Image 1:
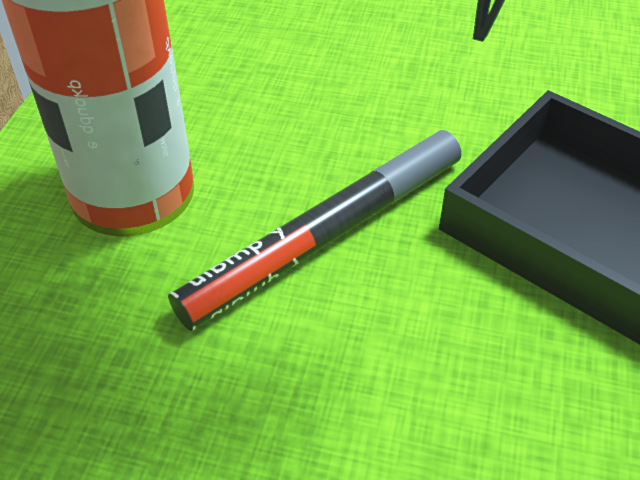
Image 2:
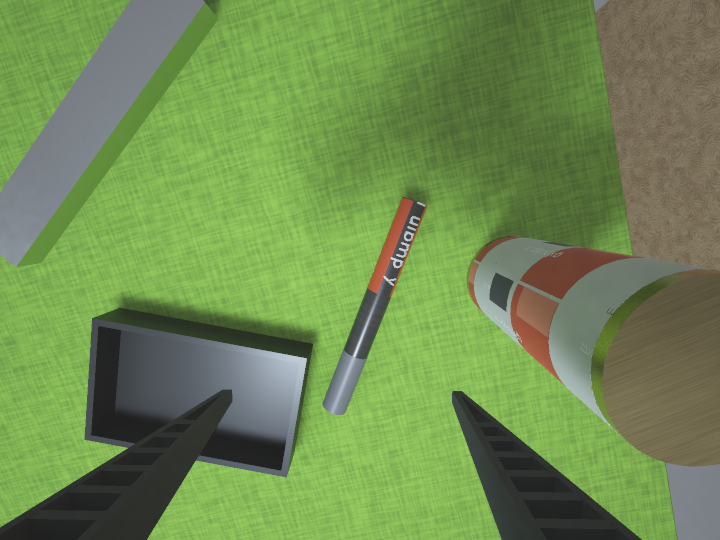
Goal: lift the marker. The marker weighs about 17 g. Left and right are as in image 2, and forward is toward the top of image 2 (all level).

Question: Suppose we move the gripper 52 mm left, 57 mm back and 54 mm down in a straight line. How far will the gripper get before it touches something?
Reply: All the way
